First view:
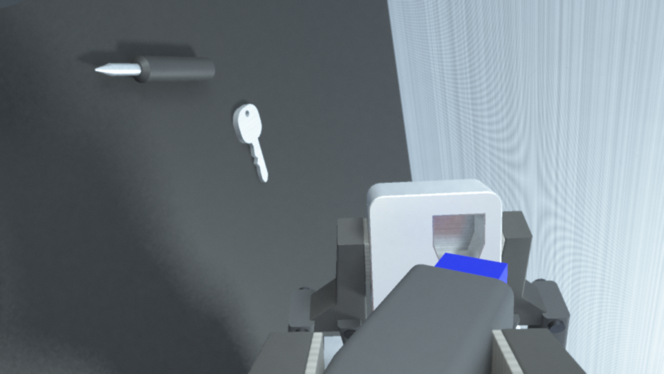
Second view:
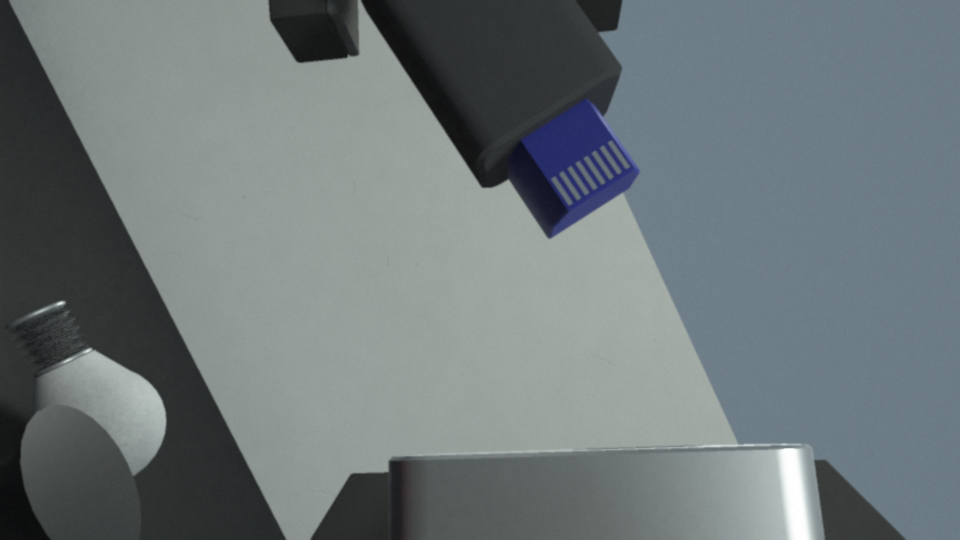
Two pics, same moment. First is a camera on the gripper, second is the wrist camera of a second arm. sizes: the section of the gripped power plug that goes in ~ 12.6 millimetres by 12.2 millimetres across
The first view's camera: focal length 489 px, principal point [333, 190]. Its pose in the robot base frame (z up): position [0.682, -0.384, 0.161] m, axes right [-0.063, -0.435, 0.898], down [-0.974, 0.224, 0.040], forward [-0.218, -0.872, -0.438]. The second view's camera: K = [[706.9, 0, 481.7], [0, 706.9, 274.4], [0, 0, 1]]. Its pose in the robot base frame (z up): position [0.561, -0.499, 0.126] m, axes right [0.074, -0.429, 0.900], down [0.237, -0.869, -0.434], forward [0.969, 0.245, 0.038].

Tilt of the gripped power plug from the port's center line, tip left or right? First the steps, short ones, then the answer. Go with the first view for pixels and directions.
Tip at [475, 285]
20 mm back along its center line: [439, 342]
If it were straight, that would be at [506, 336]
The difference has a component of 61.1 px left
At about 6.15 px/mm, that's 61.1 / 6.15 = 9.9 mm
Its rear end leans asin(9.9 / 20) = 30° that way, so its tip points right
So: Right
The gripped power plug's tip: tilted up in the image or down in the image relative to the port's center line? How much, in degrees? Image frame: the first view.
8° up
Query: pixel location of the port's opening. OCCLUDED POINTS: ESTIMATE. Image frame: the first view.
[458, 239]
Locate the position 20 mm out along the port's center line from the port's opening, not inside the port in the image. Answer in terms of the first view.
[478, 269]
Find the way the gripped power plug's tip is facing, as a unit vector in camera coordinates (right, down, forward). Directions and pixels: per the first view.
[0.53, -0.33, 0.78]
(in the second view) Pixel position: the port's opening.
[636, 447]
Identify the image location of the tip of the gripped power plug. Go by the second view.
[595, 202]
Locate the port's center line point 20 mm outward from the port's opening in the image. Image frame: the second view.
[622, 266]
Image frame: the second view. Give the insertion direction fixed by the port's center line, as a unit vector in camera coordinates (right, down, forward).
[0.03, 0.97, -0.24]
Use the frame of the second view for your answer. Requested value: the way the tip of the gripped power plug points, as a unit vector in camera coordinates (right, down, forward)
[0.54, 0.83, -0.13]
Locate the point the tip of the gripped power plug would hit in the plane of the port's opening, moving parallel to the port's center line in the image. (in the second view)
[613, 448]
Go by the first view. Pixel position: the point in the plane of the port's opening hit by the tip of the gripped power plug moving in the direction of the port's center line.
[448, 240]
